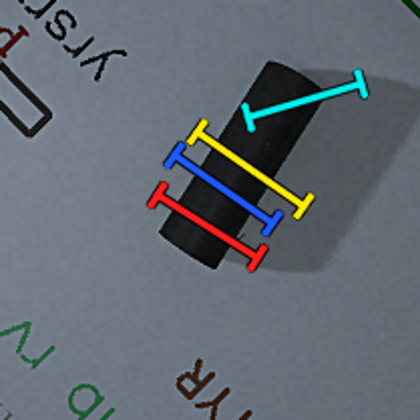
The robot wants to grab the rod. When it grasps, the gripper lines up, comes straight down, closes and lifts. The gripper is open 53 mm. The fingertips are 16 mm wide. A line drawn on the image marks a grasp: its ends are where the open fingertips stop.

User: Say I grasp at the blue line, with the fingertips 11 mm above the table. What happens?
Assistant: It's held firmly, and lifts cleanly.
